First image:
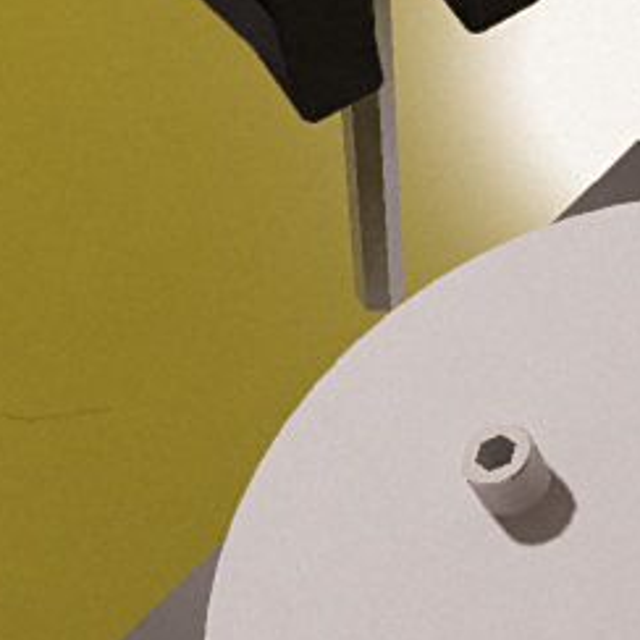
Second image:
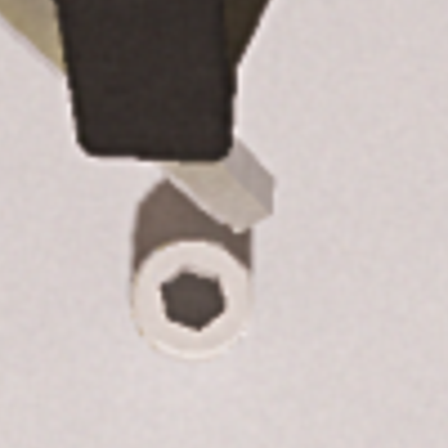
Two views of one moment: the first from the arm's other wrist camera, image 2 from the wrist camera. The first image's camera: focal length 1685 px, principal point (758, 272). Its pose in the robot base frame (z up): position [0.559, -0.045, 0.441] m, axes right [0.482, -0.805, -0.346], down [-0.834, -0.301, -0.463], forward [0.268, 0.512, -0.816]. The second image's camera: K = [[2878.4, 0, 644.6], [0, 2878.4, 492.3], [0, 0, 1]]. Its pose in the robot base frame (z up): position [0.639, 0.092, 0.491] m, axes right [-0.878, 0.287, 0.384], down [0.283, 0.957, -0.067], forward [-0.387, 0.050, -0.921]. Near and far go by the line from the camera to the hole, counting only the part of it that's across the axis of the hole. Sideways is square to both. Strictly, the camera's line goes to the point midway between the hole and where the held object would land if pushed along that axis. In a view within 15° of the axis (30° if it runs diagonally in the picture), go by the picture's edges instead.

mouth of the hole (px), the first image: (495, 452)
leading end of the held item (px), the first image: (380, 297)
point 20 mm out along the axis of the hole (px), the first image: (436, 356)
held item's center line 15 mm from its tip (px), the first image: (373, 191)
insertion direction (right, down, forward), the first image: [0.21, 0.62, 0.75]
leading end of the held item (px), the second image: (242, 196)
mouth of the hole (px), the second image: (193, 296)
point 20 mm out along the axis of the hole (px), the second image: (200, 269)
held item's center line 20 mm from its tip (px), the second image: (149, 106)
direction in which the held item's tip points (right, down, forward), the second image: [0.13, 0.16, 0.98]
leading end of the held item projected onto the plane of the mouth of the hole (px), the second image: (222, 257)
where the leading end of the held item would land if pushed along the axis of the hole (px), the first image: (494, 479)

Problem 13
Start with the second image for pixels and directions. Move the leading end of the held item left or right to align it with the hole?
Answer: left

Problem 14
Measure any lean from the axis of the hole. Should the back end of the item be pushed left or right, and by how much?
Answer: Right, 18°

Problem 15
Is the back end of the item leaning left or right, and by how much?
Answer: Left, 18°

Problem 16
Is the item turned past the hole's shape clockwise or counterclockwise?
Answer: clockwise

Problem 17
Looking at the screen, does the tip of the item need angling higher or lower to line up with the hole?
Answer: Higher

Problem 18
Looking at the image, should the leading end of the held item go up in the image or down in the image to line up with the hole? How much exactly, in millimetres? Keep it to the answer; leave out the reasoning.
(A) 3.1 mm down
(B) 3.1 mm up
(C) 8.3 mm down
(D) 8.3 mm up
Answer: A

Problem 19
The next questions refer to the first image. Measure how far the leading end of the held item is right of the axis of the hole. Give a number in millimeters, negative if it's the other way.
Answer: -1.8
